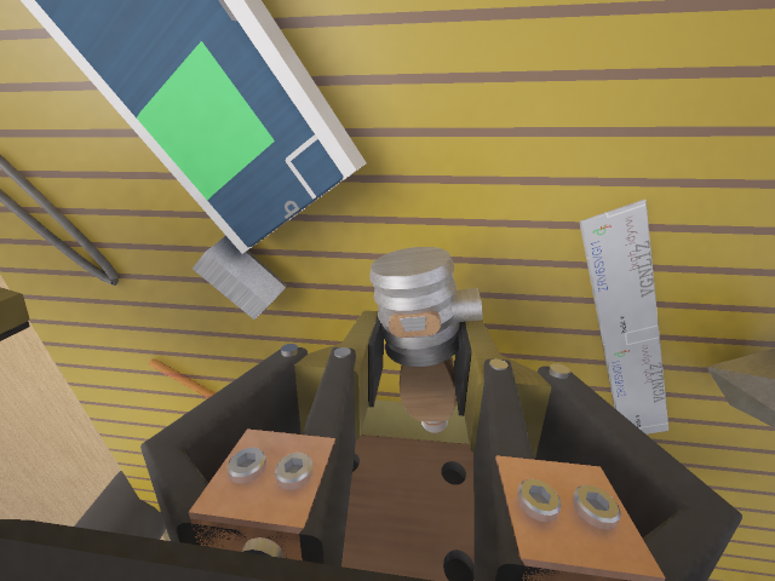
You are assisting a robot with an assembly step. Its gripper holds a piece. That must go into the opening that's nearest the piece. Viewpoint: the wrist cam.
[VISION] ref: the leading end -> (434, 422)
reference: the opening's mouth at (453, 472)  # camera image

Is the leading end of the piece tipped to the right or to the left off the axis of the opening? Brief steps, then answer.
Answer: Leading end at (434, 422)
50 mm back along its center line: (419, 324)
If it were straight, that would be at (440, 325)
The difference has a component of 20.7 px to the left
At about 2.78 px/mm, that's 20.7 / 2.78 = 7.4 mm
Its tail end leans asin(7.4 / 50) = 9° that way, so its leading end points to the right
Answer: right

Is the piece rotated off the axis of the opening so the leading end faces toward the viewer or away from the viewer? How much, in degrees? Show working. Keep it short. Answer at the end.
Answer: Leading end at (434, 422)
50 mm back along its center line: (419, 324)
If it were straight, that would be at (440, 325)
The difference has a component of 0.6 px away from the viewer
At about 1.55 px/mm, that's 0.6 / 1.55 = 0.4 mm
Its tail end leans asin(0.4 / 50) = 0° that way
Answer: 0 degrees

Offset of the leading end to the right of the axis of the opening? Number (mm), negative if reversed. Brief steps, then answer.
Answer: Leading end at (434, 422), opening at (453, 472)
Gap along the axis ≈ 28.9 mm
Pushed straight in, it lands at (432, 465)
Its miss has a component of 21.7 px to the left
Scale that way ≈ 2.21 px/mm
Offset = 21.7 / 2.21 = 9.8 mm
Answer: -9.8
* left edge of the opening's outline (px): (441, 470)
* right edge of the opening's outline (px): (466, 475)
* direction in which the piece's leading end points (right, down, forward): [0.17, 0.89, 0.42]
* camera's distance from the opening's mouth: 17.4 cm
